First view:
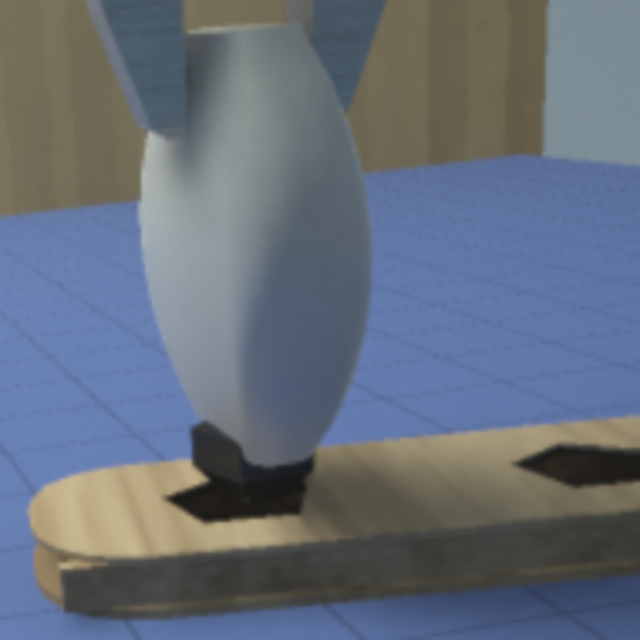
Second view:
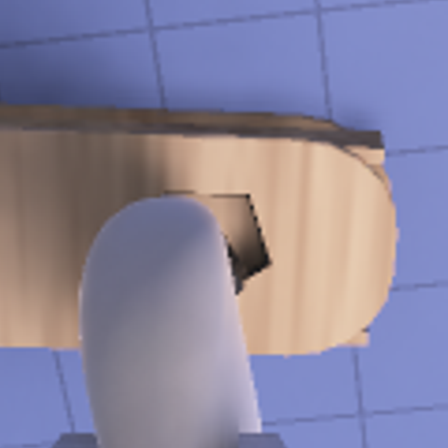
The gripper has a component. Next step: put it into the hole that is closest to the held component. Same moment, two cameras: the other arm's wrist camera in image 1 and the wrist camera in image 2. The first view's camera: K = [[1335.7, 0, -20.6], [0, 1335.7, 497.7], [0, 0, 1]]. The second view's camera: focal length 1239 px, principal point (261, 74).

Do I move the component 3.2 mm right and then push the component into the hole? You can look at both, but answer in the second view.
Not yet. Roll the component 11° clockwise, as seen from its back end. Then make that move, and push it straight in.
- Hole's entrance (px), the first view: (239, 498)
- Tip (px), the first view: (258, 492)
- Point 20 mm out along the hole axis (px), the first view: (234, 381)
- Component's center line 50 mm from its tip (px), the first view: (244, 186)
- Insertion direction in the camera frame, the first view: [0.10, 0.94, 0.31]
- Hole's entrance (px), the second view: (205, 243)
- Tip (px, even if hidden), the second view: (187, 245)
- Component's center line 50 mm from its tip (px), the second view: (174, 420)
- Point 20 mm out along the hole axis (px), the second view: (200, 307)
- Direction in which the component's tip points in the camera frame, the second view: [-0.02, -0.38, 0.93]
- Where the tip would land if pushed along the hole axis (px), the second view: (187, 243)
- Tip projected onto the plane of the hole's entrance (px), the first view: (258, 496)
